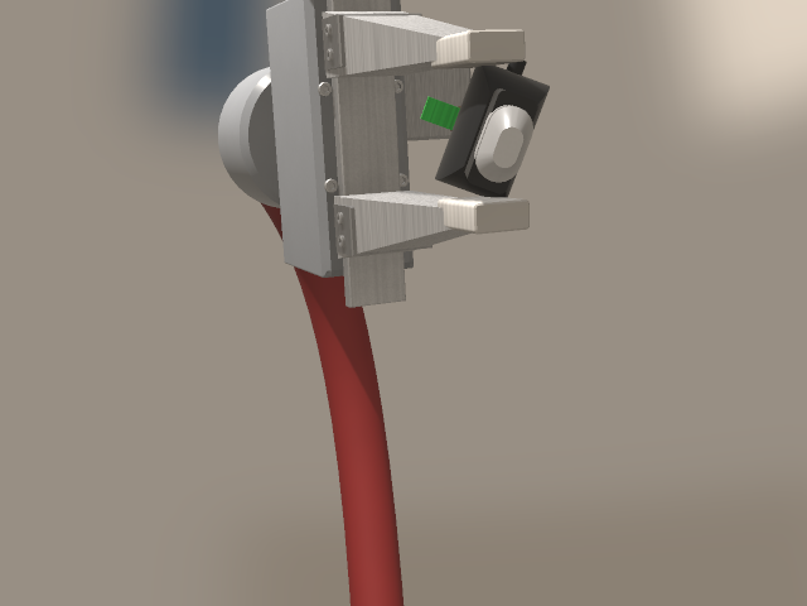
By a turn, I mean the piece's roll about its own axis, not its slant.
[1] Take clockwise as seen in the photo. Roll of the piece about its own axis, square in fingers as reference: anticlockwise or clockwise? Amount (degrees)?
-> Clockwise, 23°
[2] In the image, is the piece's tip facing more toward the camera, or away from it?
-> Toward
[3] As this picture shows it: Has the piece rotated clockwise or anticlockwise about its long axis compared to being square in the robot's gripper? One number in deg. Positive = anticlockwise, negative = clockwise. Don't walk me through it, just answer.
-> -23
